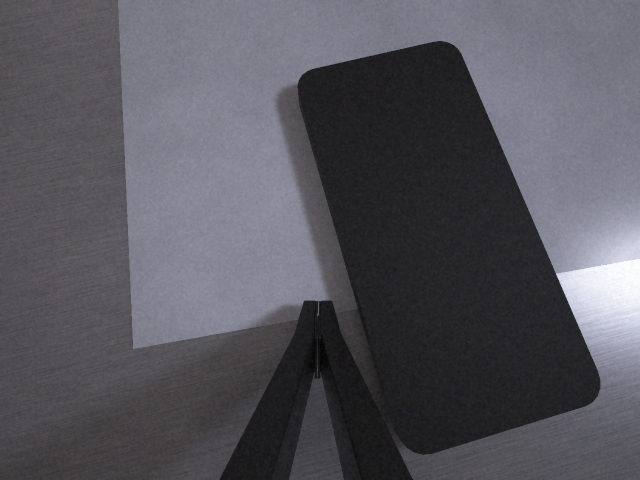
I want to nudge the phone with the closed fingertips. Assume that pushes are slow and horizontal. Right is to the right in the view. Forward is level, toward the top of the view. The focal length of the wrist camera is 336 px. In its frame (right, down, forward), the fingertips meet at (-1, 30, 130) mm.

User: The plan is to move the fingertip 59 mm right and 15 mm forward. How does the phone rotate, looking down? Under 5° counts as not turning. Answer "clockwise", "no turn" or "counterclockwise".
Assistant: counterclockwise

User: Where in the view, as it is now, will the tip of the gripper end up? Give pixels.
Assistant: (466, 279)

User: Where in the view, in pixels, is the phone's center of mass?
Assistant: (429, 221)

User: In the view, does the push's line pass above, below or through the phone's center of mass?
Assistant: Below it
